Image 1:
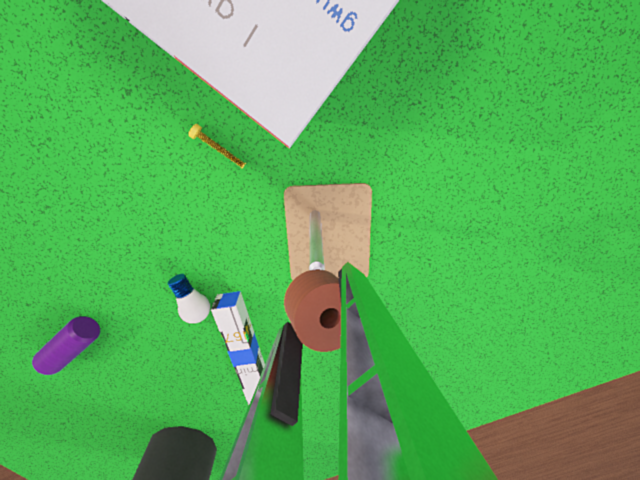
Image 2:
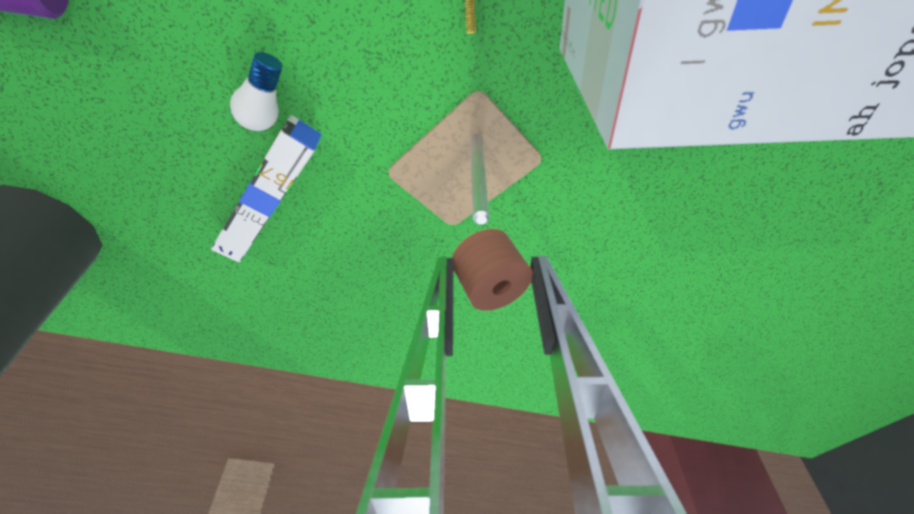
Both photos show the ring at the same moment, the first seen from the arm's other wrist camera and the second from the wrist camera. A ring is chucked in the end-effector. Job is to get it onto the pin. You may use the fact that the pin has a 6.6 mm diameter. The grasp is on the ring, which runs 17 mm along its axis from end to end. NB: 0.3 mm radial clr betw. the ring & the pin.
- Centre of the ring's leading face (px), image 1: (314, 299)
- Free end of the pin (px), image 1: (317, 270)
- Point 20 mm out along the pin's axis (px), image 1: (318, 298)
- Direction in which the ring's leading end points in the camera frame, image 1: [-0.30, -0.18, 0.94]
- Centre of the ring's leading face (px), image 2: (480, 253)
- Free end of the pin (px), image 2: (481, 220)
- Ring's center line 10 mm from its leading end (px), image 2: (492, 272)
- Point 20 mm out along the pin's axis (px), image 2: (483, 254)
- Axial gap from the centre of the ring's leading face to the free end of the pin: 19.9 mm
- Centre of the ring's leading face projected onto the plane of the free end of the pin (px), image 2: (478, 218)
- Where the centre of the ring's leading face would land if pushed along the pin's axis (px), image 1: (314, 271)
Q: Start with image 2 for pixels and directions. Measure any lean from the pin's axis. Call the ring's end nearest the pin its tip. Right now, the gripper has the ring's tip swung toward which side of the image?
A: Left
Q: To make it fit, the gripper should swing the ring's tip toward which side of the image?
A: Right
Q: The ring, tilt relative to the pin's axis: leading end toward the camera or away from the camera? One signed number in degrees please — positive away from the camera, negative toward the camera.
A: -4
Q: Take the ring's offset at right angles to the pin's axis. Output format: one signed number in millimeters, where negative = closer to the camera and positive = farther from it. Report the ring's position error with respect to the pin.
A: -0.7
